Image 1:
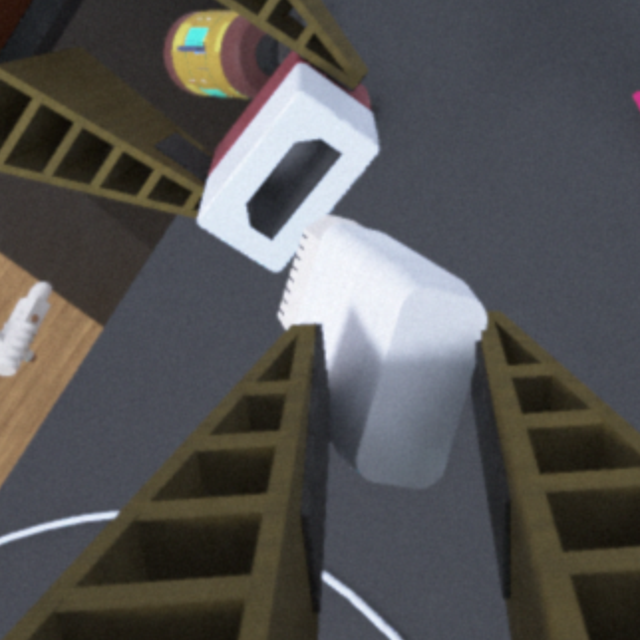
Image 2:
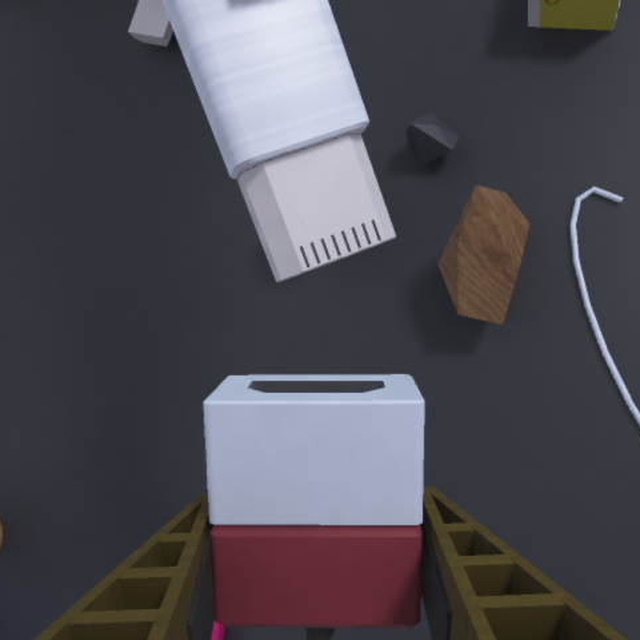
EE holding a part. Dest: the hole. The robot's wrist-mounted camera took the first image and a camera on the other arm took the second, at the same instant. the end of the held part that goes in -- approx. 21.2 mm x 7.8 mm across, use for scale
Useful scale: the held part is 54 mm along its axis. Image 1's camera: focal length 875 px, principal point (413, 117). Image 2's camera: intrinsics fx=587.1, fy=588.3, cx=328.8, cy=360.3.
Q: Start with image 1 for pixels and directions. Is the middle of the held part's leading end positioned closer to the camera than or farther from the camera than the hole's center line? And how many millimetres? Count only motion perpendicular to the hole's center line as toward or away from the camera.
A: Farther, 7.8 mm

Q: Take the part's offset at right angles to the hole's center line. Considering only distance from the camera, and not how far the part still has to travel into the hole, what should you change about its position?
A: Move it closer to the camera

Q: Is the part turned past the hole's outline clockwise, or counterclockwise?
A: counterclockwise

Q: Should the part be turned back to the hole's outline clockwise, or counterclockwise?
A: clockwise

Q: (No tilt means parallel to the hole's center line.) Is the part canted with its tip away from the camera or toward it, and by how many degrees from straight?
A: Tip away from the camera, 16°

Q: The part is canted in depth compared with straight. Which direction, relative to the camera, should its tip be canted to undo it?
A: Toward the camera

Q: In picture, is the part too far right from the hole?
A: Yes

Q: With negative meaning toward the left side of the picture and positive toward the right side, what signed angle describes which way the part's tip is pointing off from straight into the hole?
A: -12°

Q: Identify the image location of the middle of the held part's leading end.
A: (313, 276)

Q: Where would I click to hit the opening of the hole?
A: (288, 185)

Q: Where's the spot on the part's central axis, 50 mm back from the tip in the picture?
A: (411, 376)

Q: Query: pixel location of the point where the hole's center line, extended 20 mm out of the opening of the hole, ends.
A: (286, 235)

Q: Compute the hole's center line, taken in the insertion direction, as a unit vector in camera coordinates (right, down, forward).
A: [-0.12, -0.33, 0.94]

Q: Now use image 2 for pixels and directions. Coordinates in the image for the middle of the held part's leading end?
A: (339, 259)

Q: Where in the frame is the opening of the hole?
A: (316, 386)

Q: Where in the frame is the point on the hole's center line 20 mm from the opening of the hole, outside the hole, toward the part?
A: (314, 258)

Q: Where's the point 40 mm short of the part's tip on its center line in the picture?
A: (250, 15)

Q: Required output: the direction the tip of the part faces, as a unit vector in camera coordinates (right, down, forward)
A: [0.35, 0.92, 0.16]

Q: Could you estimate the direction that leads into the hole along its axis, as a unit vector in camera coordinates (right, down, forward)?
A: [0.01, 0.98, 0.18]

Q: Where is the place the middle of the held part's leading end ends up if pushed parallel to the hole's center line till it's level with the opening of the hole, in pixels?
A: (340, 375)

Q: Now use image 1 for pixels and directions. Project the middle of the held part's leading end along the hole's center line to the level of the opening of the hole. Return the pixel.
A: (311, 223)

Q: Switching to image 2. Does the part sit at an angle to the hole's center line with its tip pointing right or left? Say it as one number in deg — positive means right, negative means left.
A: 20

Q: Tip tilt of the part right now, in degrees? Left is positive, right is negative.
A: -20°
